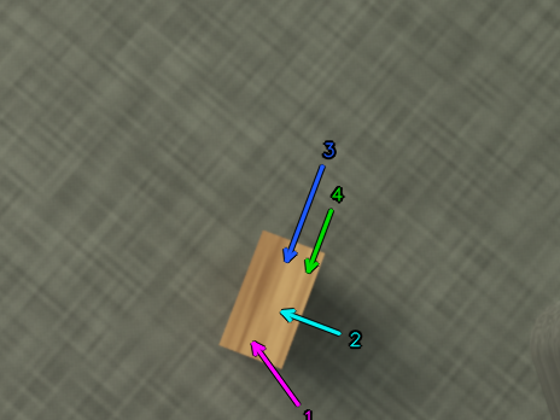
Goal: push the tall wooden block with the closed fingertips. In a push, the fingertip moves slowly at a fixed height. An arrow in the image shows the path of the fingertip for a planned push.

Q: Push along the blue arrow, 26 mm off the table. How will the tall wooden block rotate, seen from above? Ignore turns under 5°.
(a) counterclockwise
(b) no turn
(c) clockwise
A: b
